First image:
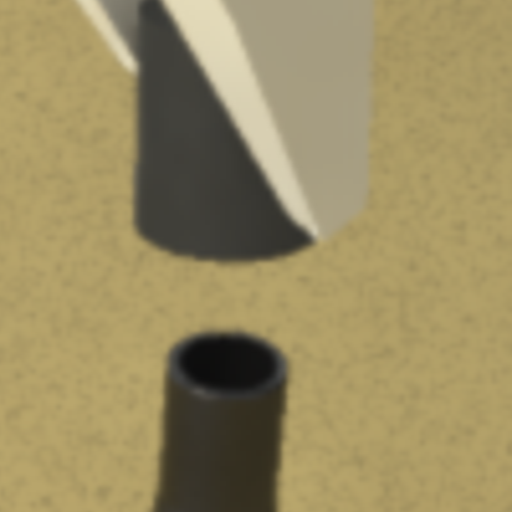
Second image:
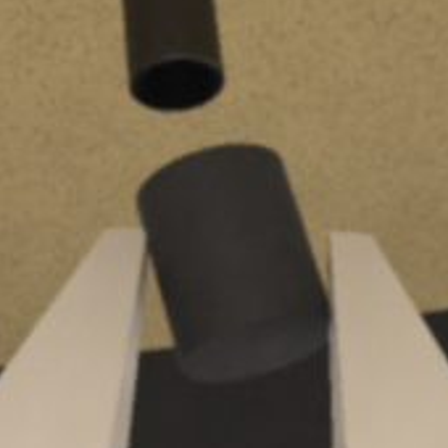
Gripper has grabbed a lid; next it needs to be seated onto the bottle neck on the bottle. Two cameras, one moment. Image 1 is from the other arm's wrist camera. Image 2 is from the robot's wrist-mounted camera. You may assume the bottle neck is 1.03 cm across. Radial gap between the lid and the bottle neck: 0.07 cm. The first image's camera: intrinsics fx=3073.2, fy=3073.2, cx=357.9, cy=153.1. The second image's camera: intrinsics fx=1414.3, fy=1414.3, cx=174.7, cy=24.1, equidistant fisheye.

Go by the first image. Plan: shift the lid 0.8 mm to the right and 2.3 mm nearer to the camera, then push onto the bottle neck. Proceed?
No. Tilt the lid's back end 2° to the right and 10° nearer to the camera, pivoting on its leading end. Then make that move, and push it straight on.
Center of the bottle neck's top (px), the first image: (227, 362)
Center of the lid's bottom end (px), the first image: (228, 228)
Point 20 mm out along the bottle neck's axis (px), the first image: (244, 154)
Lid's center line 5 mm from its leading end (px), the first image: (230, 171)
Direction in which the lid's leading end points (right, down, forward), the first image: [-0.04, 0.94, 0.34]
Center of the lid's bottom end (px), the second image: (209, 181)
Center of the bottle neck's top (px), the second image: (177, 85)
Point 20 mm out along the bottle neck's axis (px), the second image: (194, 251)
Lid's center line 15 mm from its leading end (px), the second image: (249, 314)
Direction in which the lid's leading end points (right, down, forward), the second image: [-0.25, -0.81, 0.53]
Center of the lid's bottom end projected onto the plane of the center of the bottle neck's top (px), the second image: (198, 89)
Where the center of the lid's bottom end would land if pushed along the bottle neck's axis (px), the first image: (219, 346)
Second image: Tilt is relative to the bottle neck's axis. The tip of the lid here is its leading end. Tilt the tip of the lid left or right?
Right
